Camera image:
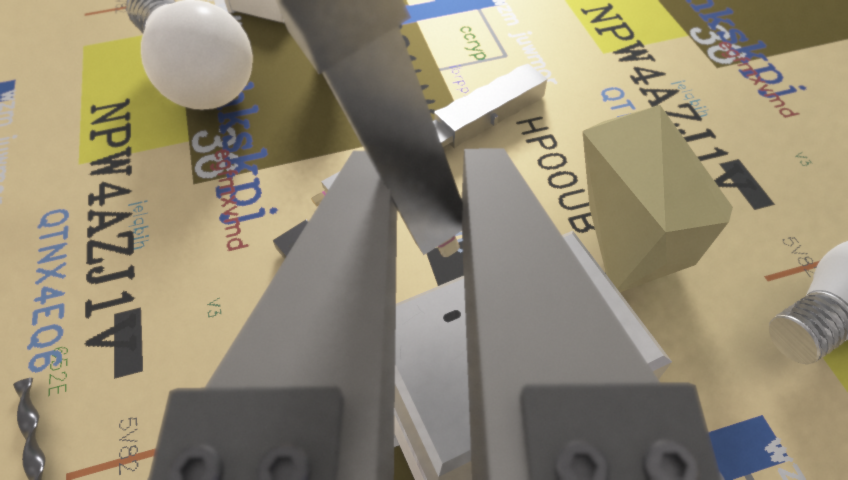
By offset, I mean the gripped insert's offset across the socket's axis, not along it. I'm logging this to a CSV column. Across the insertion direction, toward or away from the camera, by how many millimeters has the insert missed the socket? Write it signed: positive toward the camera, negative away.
-2
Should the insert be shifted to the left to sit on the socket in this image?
No
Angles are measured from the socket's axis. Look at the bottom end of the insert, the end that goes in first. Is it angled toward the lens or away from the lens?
away
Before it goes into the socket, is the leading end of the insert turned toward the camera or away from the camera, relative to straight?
away
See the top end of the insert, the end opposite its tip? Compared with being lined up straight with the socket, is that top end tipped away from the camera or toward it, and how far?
Toward the camera, 6 degrees.
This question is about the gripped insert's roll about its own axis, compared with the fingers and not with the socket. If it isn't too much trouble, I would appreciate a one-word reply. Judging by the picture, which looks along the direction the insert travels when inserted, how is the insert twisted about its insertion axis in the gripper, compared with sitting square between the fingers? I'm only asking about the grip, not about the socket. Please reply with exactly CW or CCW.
CCW
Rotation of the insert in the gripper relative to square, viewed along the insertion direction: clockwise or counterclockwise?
Counterclockwise
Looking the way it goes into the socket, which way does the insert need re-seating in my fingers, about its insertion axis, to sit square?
Clockwise
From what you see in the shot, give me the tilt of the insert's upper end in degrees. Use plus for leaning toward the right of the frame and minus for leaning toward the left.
-13°
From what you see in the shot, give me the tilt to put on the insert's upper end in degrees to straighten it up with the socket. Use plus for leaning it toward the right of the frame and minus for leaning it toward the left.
13°
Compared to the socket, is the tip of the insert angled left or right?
Right.
